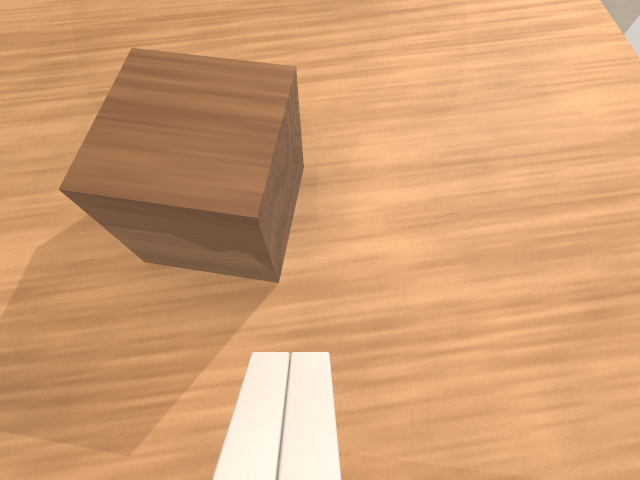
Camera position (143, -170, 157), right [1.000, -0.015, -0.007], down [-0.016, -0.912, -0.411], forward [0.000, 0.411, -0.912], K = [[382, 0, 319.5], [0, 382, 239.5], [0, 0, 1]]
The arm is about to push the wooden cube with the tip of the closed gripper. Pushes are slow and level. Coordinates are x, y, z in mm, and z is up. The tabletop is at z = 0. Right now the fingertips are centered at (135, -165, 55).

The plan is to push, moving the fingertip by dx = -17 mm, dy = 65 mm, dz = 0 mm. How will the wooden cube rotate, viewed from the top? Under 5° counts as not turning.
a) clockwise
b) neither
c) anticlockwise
c

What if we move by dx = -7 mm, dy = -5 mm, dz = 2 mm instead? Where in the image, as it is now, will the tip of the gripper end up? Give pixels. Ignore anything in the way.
(259, 411)

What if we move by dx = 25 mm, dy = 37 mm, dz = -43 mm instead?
(366, 293)

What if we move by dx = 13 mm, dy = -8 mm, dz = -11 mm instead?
(344, 422)

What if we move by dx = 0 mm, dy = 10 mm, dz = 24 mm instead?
(284, 332)

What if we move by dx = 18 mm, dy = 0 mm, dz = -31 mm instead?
(356, 394)

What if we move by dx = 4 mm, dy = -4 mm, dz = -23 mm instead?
(310, 407)
